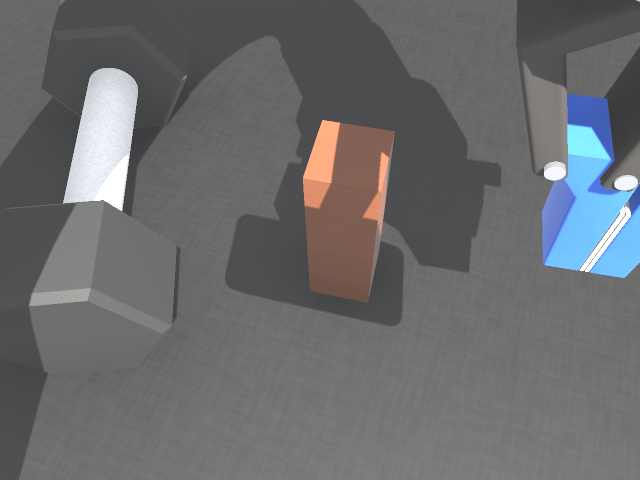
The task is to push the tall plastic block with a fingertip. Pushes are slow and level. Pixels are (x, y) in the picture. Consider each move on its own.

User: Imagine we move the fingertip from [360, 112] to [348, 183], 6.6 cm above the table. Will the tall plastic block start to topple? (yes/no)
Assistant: yes

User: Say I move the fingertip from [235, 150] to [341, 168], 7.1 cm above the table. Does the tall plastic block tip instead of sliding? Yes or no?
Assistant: Yes
